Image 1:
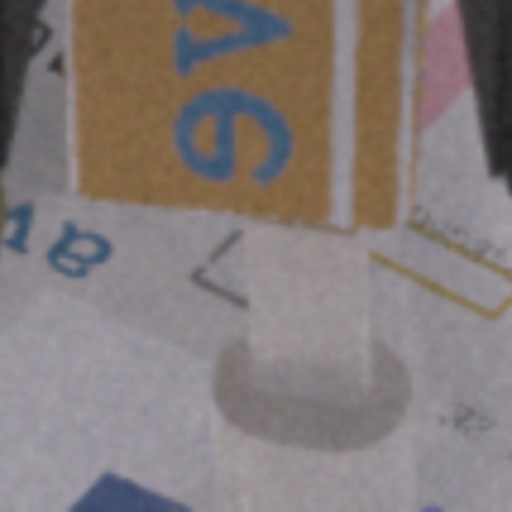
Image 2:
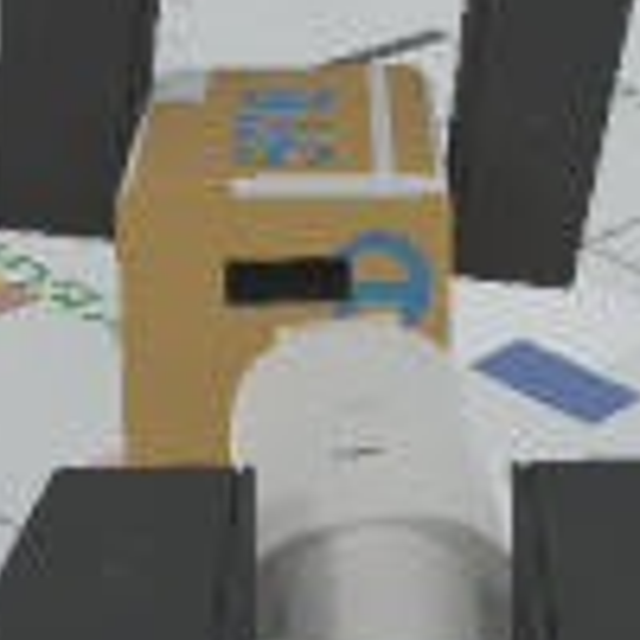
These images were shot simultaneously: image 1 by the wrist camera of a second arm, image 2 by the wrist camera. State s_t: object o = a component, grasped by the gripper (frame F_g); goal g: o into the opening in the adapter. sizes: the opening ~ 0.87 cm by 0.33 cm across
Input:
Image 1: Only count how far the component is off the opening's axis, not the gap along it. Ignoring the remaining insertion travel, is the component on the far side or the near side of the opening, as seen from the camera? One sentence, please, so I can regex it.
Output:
It is on the far side.
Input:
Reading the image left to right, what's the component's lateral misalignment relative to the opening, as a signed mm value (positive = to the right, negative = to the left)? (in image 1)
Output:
+3.8 mm
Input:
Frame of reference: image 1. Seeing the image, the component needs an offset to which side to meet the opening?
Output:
The left
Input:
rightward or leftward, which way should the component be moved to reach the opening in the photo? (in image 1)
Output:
leftward
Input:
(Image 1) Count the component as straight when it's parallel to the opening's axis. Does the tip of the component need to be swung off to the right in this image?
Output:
Yes.
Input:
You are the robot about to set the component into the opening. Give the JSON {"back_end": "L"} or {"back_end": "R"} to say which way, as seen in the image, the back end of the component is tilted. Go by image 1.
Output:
{"back_end": "R"}
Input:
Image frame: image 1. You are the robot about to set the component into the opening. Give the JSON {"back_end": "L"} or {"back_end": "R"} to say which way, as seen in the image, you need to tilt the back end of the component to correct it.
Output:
{"back_end": "L"}
